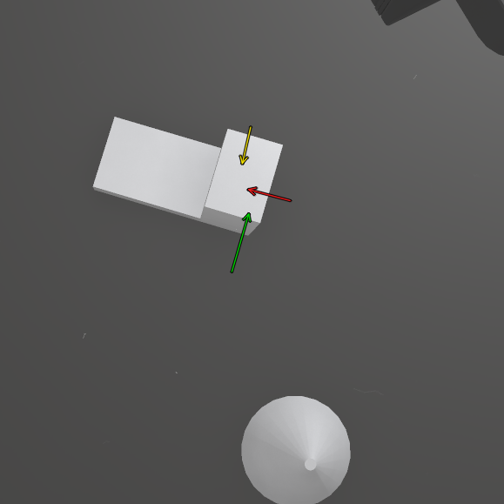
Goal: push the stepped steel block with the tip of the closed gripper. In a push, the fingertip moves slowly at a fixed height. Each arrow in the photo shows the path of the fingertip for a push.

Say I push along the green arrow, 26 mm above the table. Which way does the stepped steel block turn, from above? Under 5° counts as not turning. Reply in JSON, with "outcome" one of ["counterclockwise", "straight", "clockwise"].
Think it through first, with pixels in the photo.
The push goes from (231, 271) to (248, 213).
In the photo, it goes mostly up.
The center of mass is at (213, 180).
The push's line passes right of the center of mass.
Pushing up, right of the center of mass, turns it counterclockwise.
Answer: {"outcome": "counterclockwise"}
